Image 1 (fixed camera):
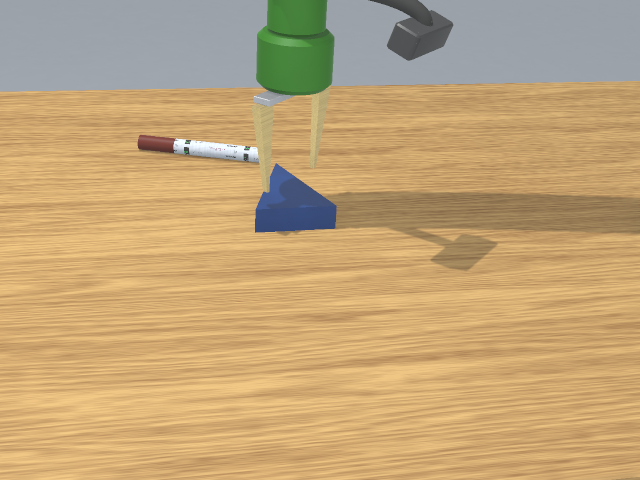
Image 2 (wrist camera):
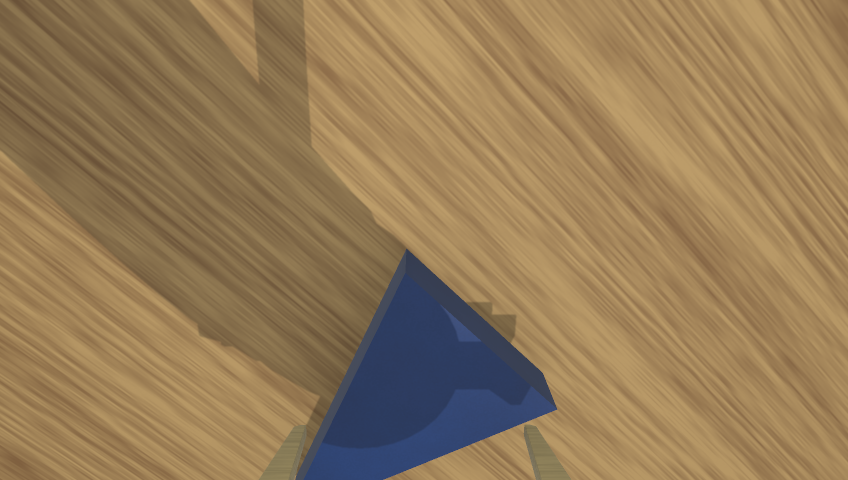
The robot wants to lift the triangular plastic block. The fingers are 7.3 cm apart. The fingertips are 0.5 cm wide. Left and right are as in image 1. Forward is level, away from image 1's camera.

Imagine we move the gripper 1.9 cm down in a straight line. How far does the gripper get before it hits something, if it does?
About 1.5 cm
